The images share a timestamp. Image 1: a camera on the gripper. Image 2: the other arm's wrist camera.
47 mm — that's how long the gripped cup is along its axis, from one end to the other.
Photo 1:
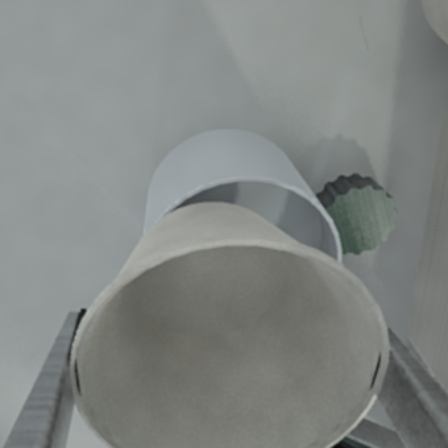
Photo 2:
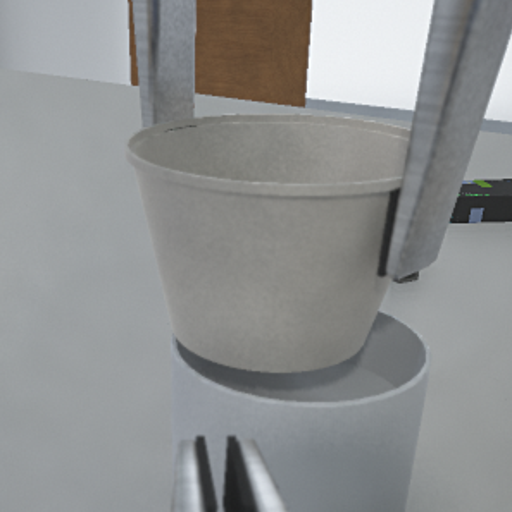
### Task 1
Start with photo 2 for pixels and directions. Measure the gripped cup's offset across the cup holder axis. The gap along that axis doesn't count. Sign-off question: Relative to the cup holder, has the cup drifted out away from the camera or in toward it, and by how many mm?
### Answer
Out away from the camera, 6.2 mm
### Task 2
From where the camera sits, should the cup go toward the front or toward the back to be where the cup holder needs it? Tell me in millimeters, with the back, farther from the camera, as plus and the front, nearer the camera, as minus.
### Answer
-6.2 mm
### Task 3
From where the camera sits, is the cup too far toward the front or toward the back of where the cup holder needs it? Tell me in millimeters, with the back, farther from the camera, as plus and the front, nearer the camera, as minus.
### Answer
+6.2 mm
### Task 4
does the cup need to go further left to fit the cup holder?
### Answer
no
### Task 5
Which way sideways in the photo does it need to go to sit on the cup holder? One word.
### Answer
right
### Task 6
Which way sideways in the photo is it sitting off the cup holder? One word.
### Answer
left
